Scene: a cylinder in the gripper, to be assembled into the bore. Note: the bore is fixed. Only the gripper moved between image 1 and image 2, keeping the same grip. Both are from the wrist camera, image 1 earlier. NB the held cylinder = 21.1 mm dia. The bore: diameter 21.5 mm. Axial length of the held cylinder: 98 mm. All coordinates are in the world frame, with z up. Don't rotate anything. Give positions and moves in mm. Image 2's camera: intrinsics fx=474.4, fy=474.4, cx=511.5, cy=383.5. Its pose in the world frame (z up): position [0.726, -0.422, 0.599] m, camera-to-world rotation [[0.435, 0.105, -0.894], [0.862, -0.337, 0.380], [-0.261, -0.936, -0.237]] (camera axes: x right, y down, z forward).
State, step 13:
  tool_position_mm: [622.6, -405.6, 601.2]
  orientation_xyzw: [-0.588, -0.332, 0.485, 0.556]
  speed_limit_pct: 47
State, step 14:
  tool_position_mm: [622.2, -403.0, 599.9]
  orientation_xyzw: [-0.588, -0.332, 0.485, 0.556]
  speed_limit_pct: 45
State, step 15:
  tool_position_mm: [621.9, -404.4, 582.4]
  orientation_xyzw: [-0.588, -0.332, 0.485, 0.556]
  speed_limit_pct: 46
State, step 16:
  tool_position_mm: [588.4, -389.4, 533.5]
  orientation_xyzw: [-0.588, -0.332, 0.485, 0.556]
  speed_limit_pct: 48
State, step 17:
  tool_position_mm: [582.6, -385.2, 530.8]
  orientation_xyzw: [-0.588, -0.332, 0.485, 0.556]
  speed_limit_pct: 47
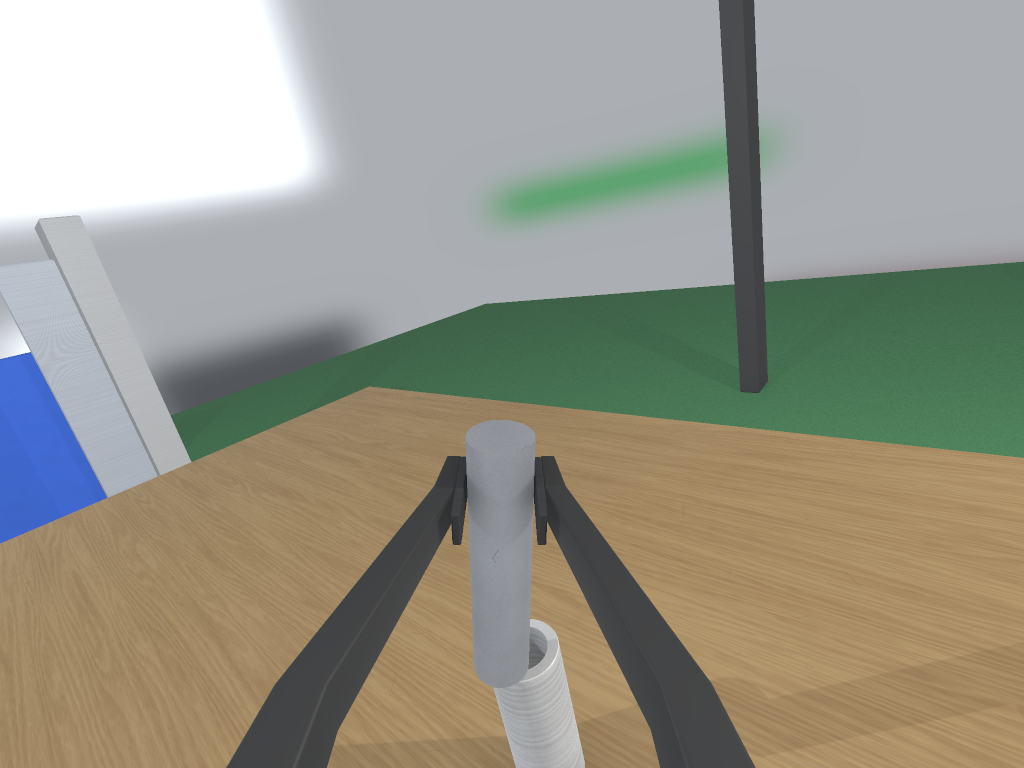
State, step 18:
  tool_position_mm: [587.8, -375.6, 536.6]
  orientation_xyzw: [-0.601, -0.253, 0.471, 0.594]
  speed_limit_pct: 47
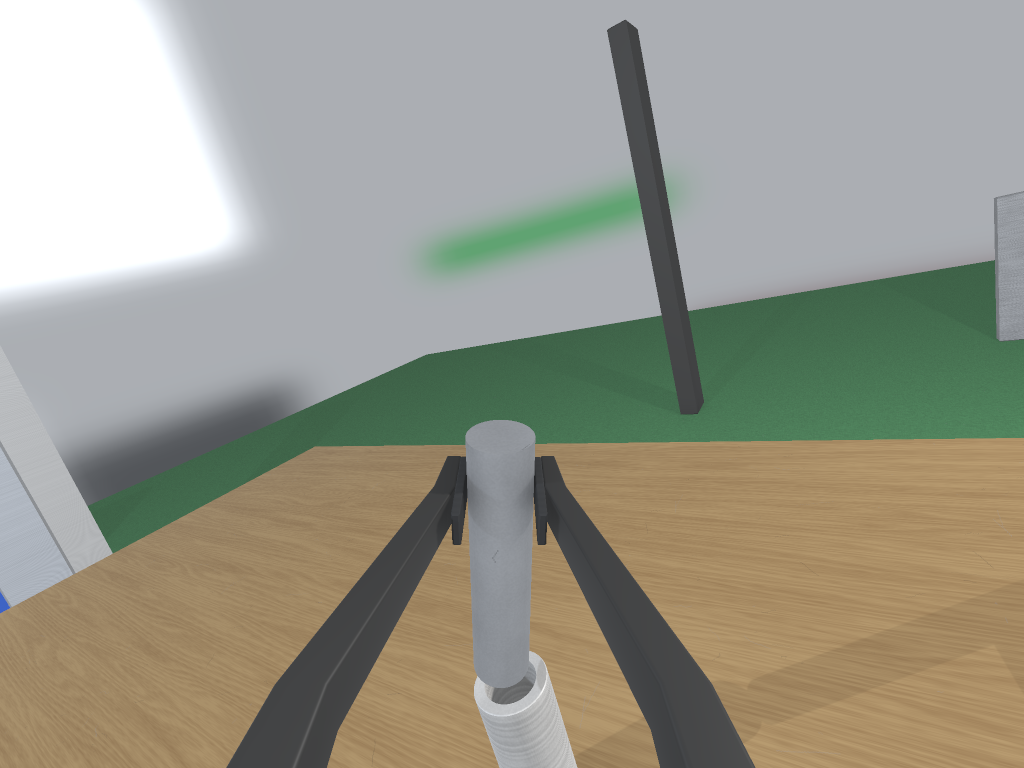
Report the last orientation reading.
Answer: [-0.601, -0.253, 0.471, 0.594]
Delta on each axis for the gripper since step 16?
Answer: [-0.6, 13.8, 3.1]
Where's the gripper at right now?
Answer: [587.8, -375.6, 536.6]
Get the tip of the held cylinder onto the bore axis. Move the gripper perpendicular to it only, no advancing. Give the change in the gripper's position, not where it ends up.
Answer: [-4.5, 1.9, 0.0]
